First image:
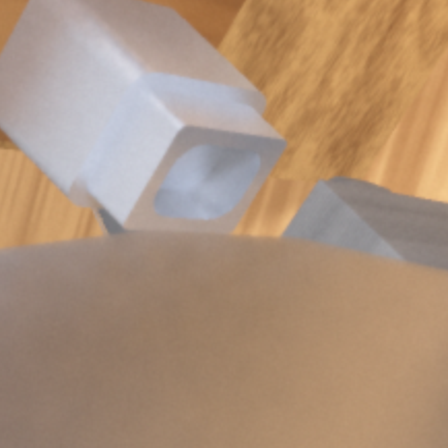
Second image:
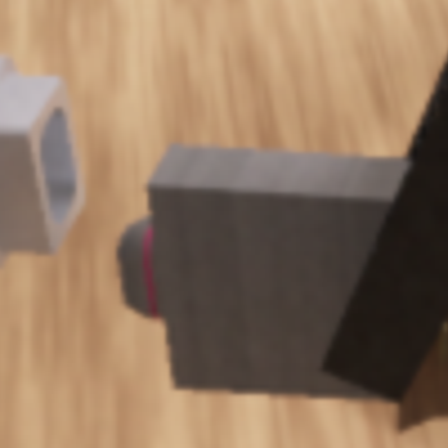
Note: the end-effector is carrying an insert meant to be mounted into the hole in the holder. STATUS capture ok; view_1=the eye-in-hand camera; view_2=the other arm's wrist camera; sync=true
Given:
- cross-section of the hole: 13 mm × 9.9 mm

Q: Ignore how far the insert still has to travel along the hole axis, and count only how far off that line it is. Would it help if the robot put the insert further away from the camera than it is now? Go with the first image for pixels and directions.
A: No

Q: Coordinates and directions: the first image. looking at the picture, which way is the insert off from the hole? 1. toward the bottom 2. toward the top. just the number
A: 2

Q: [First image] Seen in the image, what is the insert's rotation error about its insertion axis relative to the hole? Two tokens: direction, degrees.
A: clockwise 3

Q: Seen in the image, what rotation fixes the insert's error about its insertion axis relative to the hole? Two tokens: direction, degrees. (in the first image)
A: anticlockwise 3

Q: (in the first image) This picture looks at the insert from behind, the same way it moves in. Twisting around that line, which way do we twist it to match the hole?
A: Counterclockwise.
